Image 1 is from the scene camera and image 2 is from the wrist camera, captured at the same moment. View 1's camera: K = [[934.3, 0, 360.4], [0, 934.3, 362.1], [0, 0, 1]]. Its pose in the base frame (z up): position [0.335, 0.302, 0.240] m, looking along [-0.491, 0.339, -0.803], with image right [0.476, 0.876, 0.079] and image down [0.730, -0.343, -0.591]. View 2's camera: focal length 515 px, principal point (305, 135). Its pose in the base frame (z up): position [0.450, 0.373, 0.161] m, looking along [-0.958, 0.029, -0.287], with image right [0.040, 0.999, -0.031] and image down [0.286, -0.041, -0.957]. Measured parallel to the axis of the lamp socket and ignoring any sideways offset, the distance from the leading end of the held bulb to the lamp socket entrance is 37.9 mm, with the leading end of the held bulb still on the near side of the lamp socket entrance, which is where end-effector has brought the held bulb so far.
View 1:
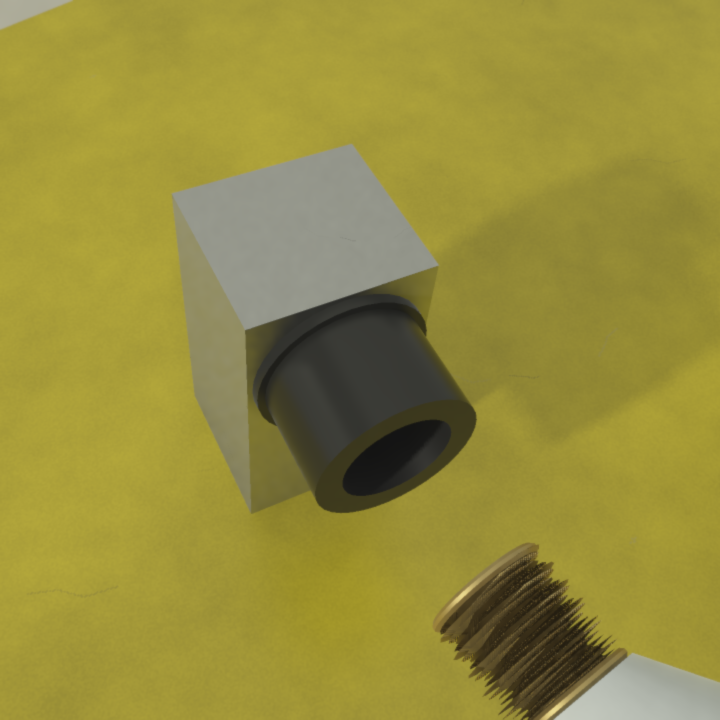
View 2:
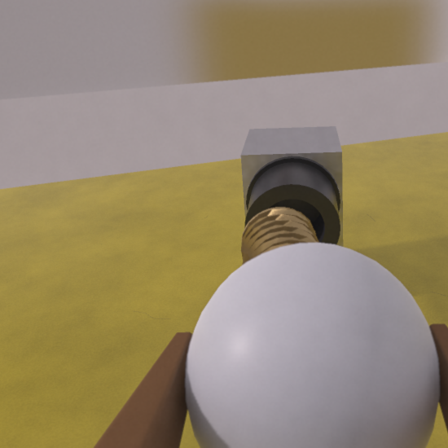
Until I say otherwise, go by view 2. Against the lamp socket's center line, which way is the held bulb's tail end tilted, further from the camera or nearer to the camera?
Further

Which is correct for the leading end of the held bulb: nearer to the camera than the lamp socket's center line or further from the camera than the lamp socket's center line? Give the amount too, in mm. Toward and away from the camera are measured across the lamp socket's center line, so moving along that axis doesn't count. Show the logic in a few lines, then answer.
View 2: leading end at (277, 238), lamp socket at (292, 228)
View 1: leading end at (482, 583), lamp socket at (397, 458)
Let g be the gap along the axis, d the offset away from view 2's camera, and s the offset to the right in view 2
s ≈ -5.6 mm
In view 2 it looks 3.4 mm out along the axis: 0.45 g + 0.89 d + 0.02 s = 3.4
In view 1 it looks 28.1 mm out along the axis: 0.91 g + 0.36 d + 0.18 s = 28.1
Solving: g = 38.0 mm, d = -15.3 mm
=> Nearer, 15.3 mm

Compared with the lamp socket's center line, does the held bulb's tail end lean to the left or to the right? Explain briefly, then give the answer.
Leading end at (277, 238)
50 mm back along its center line: (304, 339)
If it were straight, that would be at (269, 333)
The difference has a component of 35.4 px to the right
At about 3.94 px/mm, that's 35.4 / 3.94 = 9.0 mm
Its tail end leans asin(9.0 / 50) = 10° that way, so its leading end points to the left
=> Right

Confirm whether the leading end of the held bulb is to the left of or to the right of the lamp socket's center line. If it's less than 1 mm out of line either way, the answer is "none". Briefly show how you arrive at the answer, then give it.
Leading end at (277, 238), lamp socket at (292, 228)
Gap along the axis ≈ 37.9 mm
Pushed straight in, it lands at (281, 194)
Its miss has a component of 13.2 px to the left
Scale that way ≈ 2.38 px/mm
Offset = 13.2 / 2.38 = 5.5 mm
=> Left

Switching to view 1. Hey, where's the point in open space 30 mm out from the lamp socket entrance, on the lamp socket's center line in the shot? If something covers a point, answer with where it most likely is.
(465, 573)

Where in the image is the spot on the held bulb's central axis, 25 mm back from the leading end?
(572, 695)

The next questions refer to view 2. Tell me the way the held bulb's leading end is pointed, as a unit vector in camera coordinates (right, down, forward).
[-0.19, -0.33, 0.92]

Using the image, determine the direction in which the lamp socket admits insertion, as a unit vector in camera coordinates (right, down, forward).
[-0.01, -0.29, 0.96]

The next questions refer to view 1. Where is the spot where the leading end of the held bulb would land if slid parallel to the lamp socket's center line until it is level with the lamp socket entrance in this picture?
(388, 427)
